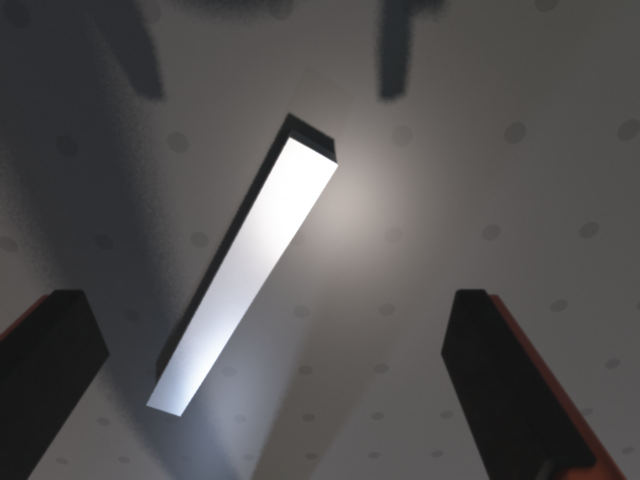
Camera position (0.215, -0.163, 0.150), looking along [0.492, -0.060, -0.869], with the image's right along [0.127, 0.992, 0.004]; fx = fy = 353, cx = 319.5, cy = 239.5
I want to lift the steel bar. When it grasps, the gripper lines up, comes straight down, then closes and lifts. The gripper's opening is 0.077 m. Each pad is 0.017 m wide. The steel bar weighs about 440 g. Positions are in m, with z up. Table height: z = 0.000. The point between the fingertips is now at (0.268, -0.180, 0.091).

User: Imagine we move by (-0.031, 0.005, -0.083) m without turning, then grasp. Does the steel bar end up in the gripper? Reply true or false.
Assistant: false

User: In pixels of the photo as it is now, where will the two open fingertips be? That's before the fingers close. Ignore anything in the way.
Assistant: (193, 109) and (395, 109)
